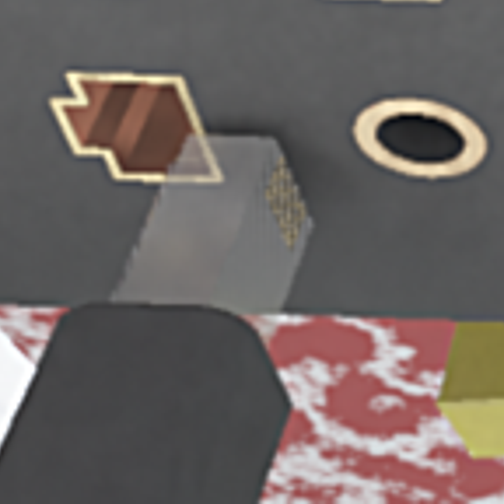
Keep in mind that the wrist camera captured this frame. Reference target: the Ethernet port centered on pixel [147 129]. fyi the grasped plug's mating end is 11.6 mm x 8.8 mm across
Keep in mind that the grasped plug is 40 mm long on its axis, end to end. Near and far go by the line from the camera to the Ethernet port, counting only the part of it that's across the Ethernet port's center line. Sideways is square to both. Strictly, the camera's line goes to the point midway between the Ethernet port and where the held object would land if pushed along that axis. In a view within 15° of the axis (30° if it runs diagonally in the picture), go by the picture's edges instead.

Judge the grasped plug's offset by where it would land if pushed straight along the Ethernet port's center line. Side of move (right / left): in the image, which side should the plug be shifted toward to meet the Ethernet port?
Left
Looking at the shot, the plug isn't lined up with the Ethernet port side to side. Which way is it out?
Right
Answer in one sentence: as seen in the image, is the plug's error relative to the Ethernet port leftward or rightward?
Its error is rightward.
